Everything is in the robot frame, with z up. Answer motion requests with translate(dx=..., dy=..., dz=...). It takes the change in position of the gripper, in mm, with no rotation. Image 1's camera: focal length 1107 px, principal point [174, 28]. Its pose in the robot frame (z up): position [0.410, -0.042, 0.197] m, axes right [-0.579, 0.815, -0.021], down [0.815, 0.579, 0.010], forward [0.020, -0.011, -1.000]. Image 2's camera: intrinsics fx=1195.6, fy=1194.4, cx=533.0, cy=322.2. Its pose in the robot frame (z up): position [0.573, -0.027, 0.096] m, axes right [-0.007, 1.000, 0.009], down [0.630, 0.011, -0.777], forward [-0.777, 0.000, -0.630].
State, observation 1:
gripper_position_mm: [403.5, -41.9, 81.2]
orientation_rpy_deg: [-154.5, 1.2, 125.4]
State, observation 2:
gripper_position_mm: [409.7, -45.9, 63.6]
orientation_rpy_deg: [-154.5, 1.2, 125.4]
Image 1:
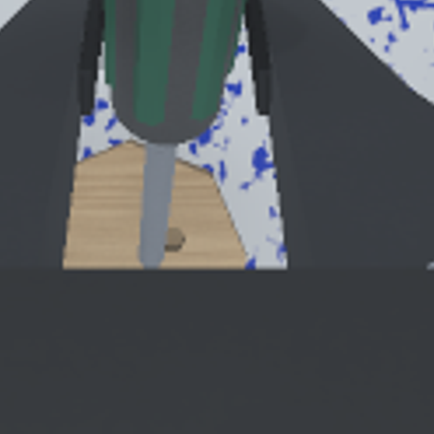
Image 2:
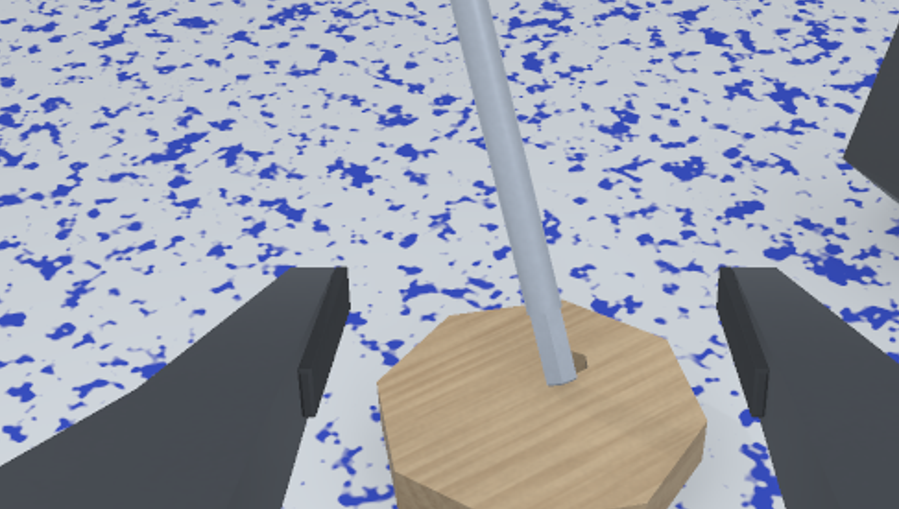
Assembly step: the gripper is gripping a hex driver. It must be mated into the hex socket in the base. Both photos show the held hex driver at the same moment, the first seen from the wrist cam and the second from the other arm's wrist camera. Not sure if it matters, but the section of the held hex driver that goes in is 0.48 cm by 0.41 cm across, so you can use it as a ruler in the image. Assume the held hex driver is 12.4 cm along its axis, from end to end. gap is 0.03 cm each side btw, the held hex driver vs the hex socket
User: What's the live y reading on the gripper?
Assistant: -45.9
